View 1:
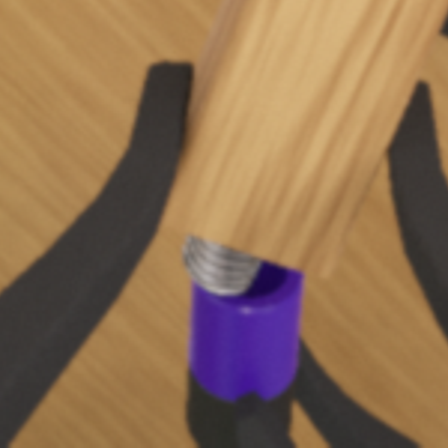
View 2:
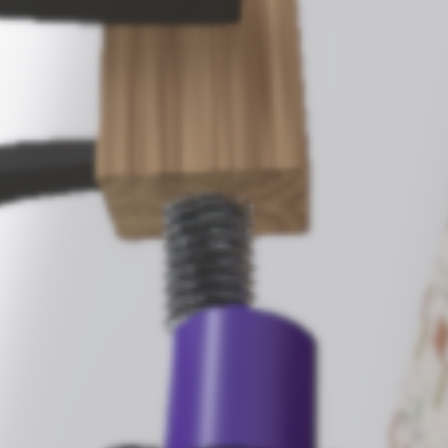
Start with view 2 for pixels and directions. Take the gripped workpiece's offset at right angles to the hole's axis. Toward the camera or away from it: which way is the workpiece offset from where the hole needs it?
Away

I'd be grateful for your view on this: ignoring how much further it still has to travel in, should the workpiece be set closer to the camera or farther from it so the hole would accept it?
closer

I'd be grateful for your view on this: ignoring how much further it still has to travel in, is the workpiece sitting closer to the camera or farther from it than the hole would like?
farther

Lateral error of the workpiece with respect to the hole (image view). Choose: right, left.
Left

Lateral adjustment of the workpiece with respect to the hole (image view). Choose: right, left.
Right

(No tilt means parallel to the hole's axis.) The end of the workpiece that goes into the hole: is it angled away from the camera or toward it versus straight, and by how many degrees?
Away from the camera, 15°

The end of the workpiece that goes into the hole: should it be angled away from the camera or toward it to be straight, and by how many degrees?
Toward the camera, 15°

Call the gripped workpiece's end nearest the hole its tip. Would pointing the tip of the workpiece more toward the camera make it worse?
No

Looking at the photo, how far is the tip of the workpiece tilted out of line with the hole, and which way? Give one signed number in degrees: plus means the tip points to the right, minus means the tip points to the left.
5°

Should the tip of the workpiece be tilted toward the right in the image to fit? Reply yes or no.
no
